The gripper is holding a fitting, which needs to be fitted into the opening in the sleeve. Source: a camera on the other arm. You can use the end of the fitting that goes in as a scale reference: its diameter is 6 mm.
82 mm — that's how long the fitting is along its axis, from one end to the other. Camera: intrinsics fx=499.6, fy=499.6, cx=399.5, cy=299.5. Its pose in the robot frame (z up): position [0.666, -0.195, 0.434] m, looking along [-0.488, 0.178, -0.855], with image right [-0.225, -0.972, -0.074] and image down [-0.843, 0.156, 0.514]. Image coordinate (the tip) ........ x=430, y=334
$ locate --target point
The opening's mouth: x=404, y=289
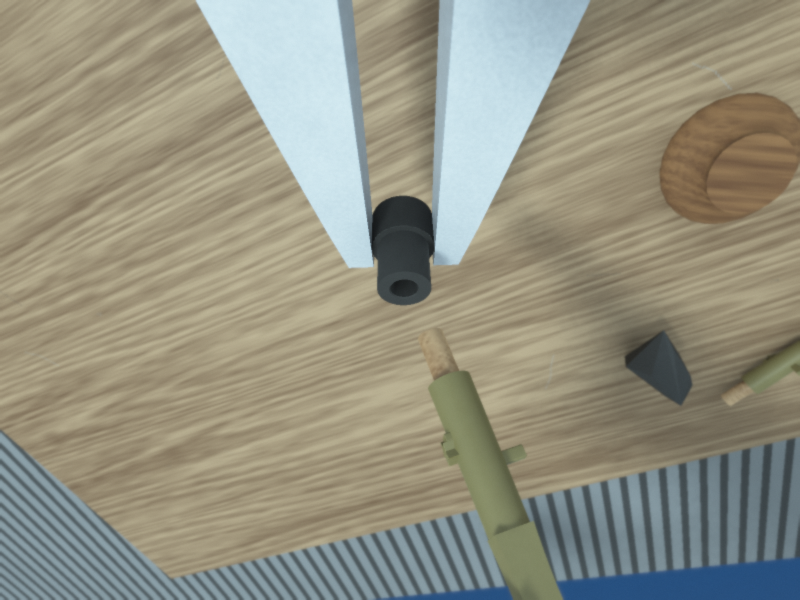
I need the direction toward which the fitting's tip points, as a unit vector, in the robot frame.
[0.52, 0.26, -0.82]
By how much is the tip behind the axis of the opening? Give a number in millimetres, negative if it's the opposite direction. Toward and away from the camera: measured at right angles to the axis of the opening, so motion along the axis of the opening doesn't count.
4
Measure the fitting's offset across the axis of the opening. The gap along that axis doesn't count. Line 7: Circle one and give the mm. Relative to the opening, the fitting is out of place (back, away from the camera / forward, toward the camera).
Back, away from the camera, 4 mm
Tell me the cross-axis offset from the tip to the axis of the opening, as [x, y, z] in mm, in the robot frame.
[4.2, 4.7, 1.7]
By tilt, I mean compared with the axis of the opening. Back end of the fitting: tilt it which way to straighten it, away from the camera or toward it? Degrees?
Toward the camera, 7°
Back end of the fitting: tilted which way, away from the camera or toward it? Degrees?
Away from the camera, 7°
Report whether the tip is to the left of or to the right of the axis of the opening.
right
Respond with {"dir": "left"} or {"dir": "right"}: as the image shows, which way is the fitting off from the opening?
{"dir": "right"}
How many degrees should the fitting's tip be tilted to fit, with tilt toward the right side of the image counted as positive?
17°
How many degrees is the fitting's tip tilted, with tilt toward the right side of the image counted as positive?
-17°
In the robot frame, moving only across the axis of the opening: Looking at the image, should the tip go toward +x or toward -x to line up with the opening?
+x
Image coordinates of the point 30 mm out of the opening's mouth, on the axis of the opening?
x=407, y=406
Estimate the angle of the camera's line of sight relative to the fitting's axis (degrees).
65
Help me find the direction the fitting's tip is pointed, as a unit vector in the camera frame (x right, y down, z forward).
[-0.31, -0.81, 0.49]
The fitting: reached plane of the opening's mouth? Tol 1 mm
no
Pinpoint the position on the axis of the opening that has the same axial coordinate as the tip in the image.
x=405, y=326
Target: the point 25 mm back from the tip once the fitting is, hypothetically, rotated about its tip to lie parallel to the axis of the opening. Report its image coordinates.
x=436, y=440
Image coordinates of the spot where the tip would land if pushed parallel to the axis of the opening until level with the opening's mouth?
x=427, y=297
